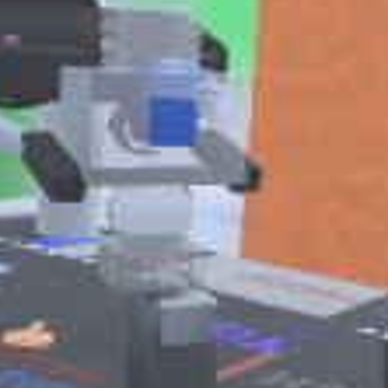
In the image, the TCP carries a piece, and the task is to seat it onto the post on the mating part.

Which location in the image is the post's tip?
[173, 290]
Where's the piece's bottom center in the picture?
[150, 280]
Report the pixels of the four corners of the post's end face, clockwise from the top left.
[137, 285], [185, 282], [211, 295], [160, 299]
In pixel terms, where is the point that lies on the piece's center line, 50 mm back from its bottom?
[151, 108]
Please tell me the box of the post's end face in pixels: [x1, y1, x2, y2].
[137, 282, 211, 299]
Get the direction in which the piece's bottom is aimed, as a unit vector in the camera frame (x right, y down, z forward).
[-0.04, 0.98, 0.21]
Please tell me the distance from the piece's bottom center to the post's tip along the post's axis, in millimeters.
2.0 mm
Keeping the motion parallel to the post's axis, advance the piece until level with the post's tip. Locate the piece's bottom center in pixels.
[150, 286]
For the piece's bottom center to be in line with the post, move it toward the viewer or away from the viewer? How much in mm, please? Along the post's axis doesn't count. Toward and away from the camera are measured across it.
Hard to tell from this view: somewhere between 16.0 mm toward and 1.0 mm away. A closer look or another angle would help.
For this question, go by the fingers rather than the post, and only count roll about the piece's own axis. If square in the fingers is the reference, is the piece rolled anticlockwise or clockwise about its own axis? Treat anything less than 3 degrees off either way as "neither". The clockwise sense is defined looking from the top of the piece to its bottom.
clockwise
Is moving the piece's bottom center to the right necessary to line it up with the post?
yes
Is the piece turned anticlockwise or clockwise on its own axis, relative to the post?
clockwise
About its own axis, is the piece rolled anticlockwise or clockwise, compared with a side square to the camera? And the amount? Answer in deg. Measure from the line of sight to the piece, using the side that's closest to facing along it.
anticlockwise, 15 degrees
